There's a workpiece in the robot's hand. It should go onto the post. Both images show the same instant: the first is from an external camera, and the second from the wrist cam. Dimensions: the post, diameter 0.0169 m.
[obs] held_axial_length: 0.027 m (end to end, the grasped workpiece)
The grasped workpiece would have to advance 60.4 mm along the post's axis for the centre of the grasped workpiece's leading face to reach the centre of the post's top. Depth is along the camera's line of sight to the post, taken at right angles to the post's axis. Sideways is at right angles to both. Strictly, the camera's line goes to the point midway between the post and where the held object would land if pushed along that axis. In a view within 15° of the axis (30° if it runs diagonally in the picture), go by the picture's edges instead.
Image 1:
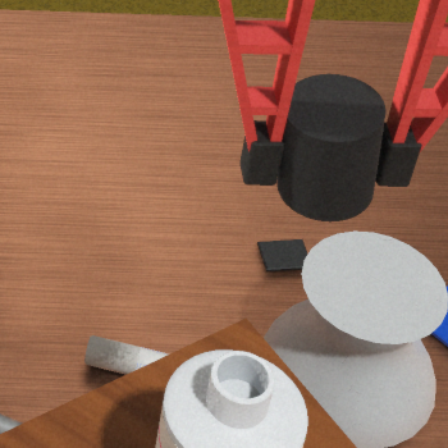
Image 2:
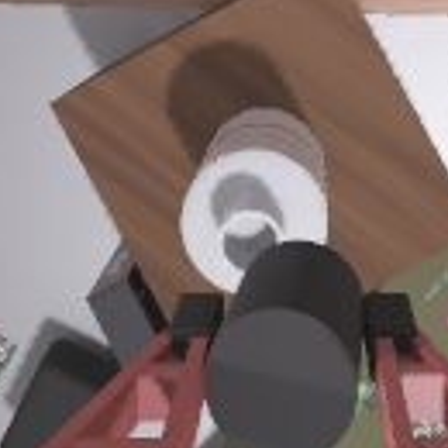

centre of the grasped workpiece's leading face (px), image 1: [324, 187]
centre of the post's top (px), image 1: [243, 376]
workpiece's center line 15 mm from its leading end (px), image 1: [329, 143]
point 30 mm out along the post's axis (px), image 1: [259, 305]
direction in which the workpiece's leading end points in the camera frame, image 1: [0.10, 0.75, 0.65]
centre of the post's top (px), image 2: [250, 243]
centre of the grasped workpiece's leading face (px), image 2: [301, 303]
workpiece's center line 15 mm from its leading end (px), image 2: [290, 345]
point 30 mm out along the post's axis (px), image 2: [240, 296]
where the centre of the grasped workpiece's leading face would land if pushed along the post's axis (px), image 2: [303, 194]
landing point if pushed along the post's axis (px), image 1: [285, 339]

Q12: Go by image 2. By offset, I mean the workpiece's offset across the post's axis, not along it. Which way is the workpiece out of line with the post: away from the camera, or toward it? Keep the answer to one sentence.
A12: It is out of line toward the camera.

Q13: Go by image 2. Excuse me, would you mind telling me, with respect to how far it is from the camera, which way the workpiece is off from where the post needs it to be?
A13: Too near the camera

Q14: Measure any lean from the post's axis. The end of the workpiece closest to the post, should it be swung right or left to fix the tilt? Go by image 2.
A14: It should be swung left.

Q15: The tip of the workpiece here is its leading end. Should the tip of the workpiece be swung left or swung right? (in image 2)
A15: It should be swung left.

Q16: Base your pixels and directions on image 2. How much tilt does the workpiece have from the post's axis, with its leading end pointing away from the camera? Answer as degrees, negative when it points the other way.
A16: -1
